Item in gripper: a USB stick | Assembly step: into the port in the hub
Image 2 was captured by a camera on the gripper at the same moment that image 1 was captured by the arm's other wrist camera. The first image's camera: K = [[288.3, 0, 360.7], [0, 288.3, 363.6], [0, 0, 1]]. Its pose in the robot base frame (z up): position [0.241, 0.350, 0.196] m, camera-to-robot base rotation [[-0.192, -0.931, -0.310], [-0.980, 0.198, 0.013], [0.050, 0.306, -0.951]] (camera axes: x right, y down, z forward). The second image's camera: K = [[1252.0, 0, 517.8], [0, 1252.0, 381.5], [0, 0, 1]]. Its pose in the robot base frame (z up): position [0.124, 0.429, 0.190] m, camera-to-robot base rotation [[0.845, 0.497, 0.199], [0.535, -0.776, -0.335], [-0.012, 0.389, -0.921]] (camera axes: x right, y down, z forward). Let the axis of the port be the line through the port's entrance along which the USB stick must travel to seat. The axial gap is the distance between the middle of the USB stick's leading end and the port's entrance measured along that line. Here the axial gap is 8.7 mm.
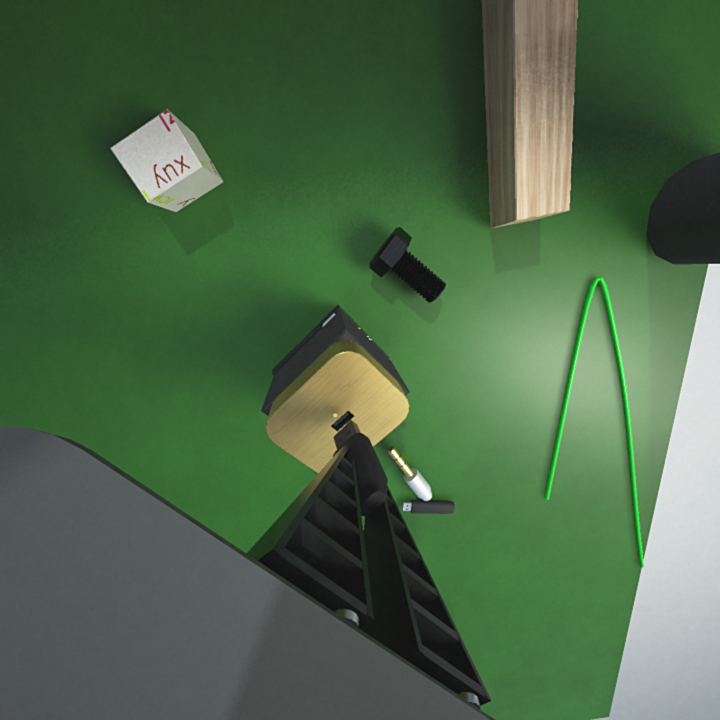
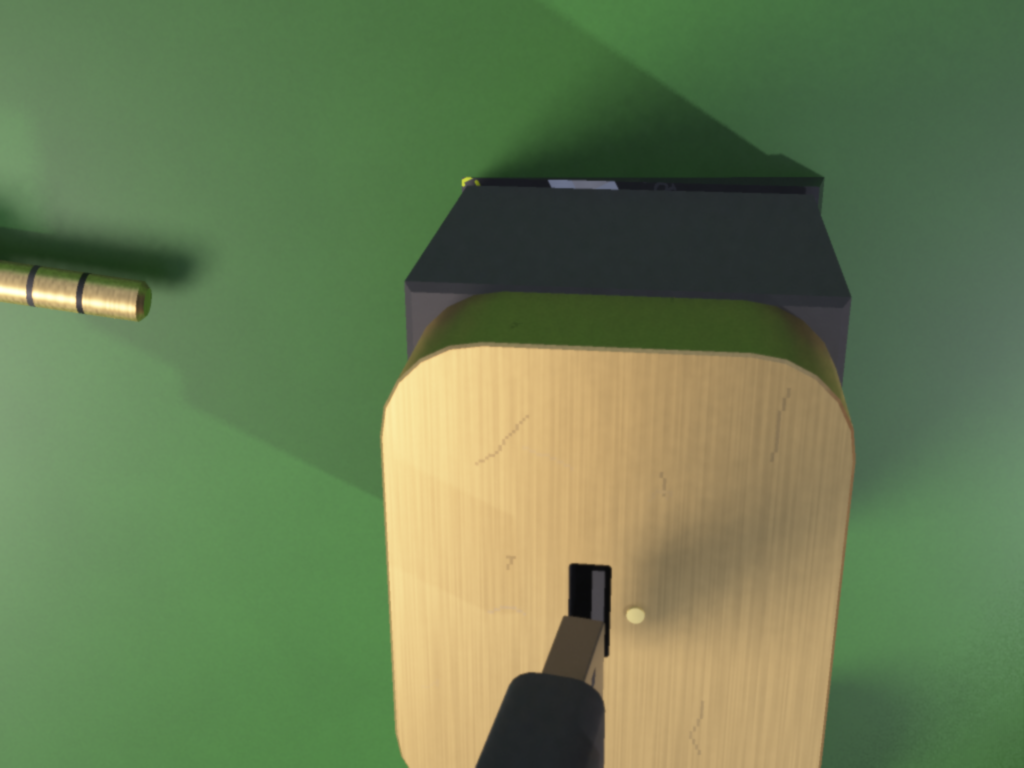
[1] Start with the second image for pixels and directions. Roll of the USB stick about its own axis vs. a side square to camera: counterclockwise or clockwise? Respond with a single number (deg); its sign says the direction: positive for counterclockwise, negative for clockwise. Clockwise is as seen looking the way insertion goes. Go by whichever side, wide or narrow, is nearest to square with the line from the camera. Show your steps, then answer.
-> Across its tip, its midline runs from (563, 658) to (604, 665)
Square to the camera, that would run from (563, 654) to (603, 669)
So it's rolled about 14° counterclockwise
Answer: 14
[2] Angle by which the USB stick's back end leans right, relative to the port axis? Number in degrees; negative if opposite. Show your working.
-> Tip at (583, 662)
10 mm back along its center line: (562, 724)
If it were straight, that would be at (576, 721)
The difference has a component of 13.5 px left
At about 10.02 px/mm, that's 13.5 / 10.02 = 1.3 mm
Its back end leans asin(1.3 / 10) = 7° that way, so its tip points right
Answer: -7
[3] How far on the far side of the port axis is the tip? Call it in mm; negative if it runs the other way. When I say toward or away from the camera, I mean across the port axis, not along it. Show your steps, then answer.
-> The second image: tip at (583, 662), port at (589, 611)
The first image: tip at (345, 430), port at (342, 421)
Let g be the gap along the axis, d the offset away from the second image's camera, and s the offset to the right in the second image
s ≈ 0.1 mm
In the second image it looks 5.4 mm out along the axis: 0.55 g + 0.84 d = 5.4
In the first image it looks 4.4 mm out along the axis: 0.55 g - 0.46 d - 0.69 s = 4.4
Solving: g = 8.7 mm, d = 0.7 mm
Answer: 0.7
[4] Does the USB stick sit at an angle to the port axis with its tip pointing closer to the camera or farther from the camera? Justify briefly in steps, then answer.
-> If it were straight, the USB stick would be seen about 36° from end-on
It's seen about 41° from end-on
Its back end leans 41 - 36 = 5° farther from the camera, so its tip points closer to the camera
Answer: Closer
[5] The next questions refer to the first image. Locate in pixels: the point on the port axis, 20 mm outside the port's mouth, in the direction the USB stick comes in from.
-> (345, 447)
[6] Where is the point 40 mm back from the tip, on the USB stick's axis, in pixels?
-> (370, 502)
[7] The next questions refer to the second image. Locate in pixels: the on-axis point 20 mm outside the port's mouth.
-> (575, 723)
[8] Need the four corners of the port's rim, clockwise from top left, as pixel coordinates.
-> (568, 562), (612, 565), (609, 657), (567, 655)
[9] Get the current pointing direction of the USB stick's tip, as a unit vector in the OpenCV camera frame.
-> [0.26, -0.44, 0.86]
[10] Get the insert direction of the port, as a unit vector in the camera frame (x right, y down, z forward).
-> [0.12, -0.39, 0.91]
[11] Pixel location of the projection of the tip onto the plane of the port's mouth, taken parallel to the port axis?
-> (589, 617)
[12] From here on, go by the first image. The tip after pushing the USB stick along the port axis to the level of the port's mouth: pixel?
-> (343, 420)
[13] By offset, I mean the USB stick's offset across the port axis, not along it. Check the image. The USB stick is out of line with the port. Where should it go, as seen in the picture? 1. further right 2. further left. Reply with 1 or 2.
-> 2
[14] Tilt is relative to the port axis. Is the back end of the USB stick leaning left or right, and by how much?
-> Right, 8°
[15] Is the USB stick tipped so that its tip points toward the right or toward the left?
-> Its tip points toward the left.
